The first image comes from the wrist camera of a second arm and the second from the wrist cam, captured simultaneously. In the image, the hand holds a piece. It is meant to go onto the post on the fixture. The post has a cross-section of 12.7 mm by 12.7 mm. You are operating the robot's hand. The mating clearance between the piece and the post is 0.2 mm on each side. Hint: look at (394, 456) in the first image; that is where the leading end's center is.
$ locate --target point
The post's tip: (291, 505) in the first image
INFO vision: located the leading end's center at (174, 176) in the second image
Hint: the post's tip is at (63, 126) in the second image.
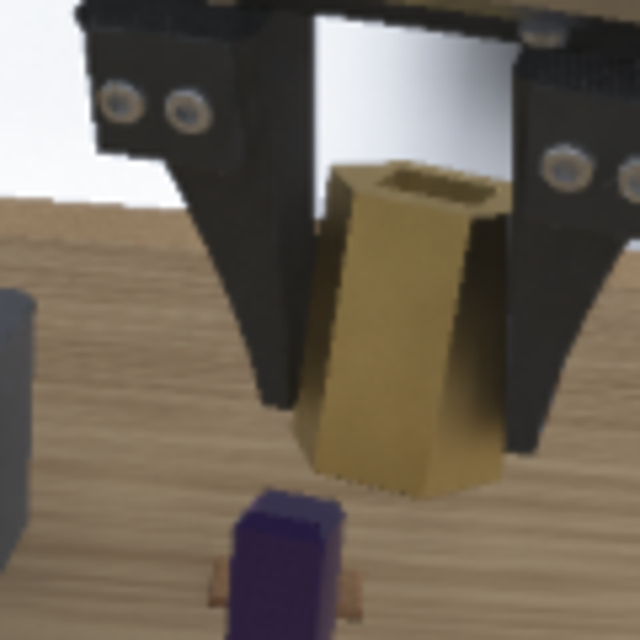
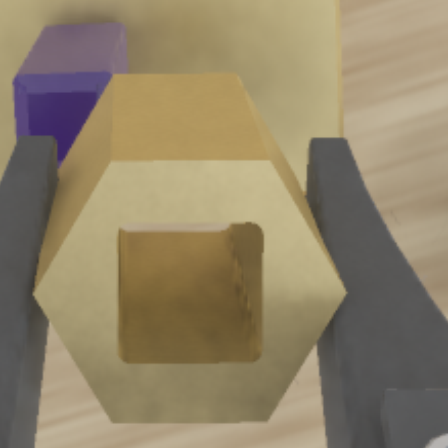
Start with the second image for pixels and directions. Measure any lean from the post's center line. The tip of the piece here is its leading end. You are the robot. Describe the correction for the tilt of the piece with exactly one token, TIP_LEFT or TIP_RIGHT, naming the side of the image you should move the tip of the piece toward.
TIP_RIGHT
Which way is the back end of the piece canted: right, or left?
It's canted right.
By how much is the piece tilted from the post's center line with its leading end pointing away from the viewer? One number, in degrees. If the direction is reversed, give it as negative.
1
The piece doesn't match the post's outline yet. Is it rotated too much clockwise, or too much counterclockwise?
It's rotated too much clockwise.
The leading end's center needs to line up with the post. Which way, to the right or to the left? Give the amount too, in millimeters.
left, 14.3 mm
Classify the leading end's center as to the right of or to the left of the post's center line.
right
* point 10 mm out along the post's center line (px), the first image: (297, 434)
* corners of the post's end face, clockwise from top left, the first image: (265, 485), (339, 498), (319, 525), (242, 511)
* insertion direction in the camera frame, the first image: [-0.12, 0.93, 0.35]
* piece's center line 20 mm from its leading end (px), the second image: (182, 234)
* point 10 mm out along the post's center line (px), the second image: (55, 148)
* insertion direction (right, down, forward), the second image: [0.04, -0.12, 0.99]
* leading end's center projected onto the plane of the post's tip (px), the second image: (175, 150)
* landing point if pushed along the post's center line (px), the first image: (385, 533)
